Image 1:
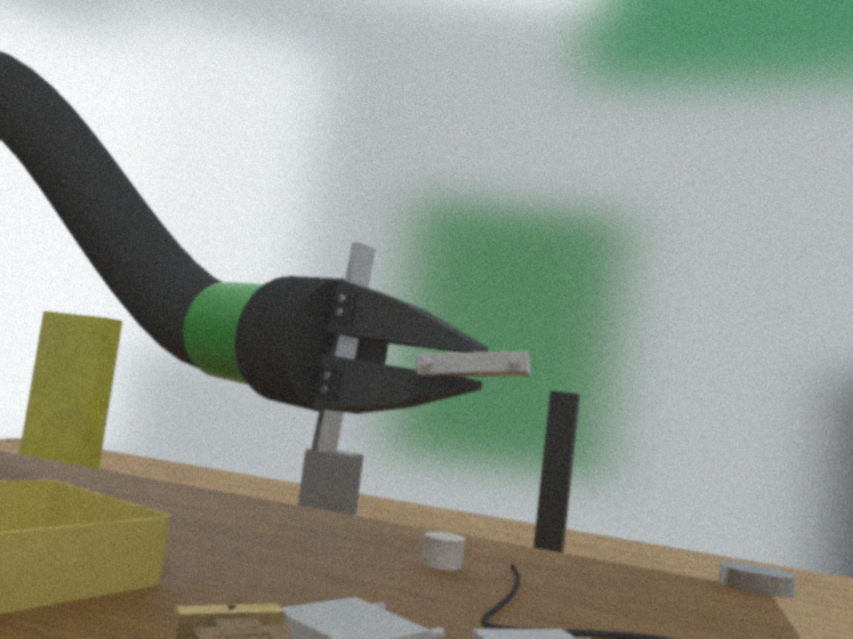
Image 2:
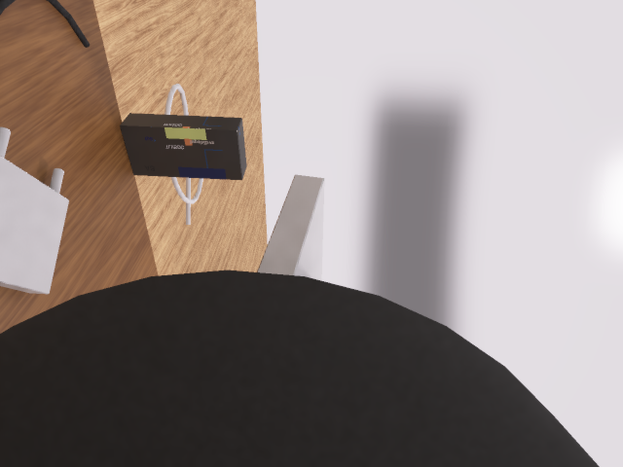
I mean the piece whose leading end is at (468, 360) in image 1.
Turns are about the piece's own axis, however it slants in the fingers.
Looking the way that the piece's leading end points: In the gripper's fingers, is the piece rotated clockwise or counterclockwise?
clockwise

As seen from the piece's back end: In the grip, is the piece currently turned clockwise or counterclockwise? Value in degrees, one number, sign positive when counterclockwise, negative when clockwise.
-11

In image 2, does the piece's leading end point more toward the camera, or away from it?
away

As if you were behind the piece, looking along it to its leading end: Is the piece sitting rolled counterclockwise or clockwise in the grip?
clockwise
